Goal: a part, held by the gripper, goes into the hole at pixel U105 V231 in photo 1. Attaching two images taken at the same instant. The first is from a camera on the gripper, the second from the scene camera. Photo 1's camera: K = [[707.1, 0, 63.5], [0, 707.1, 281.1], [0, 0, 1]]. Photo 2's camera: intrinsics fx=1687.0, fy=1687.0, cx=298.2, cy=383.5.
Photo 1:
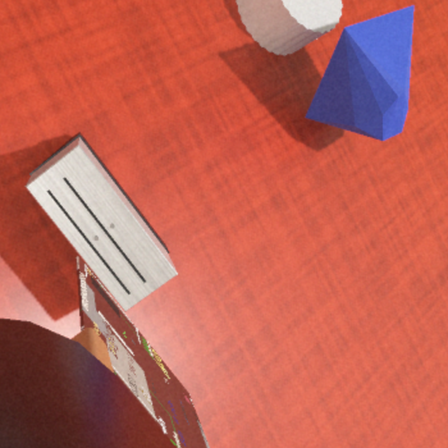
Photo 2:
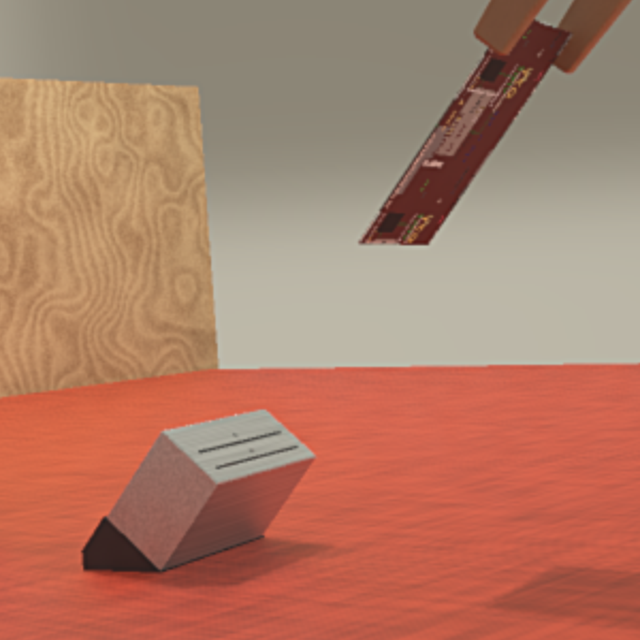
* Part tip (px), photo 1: x=134, y=327
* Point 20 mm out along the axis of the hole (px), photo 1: x=107, y=242
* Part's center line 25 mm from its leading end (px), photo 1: x=143, y=362
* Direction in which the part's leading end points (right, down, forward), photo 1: [0.00, -0.30, 0.96]
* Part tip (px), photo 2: x=394, y=244
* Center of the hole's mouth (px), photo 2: x=241, y=441
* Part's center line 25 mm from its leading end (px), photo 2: x=436, y=182
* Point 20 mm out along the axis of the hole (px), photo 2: x=271, y=397
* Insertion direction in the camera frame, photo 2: [-0.51, 0.77, 0.38]
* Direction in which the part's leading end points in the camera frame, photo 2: [-0.53, 0.78, 0.34]
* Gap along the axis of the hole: 0.0857 m
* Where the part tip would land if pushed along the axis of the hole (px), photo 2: x=263, y=440
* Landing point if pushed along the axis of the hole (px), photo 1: x=119, y=256

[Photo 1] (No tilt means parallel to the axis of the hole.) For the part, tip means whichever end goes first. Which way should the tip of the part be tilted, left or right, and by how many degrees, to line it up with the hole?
Right, 2 degrees

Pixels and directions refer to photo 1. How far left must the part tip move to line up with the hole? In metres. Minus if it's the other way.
0.0060

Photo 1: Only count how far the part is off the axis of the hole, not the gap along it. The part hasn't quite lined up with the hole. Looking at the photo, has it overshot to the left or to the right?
It has overshot to the right.

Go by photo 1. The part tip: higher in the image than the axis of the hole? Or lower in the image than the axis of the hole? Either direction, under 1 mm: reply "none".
Lower

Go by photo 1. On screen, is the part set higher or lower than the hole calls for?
lower

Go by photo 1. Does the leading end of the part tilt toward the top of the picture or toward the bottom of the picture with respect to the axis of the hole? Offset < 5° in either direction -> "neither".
neither

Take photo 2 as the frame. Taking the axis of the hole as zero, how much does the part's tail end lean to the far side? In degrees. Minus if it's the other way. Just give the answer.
2

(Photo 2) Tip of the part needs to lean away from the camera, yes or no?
Yes
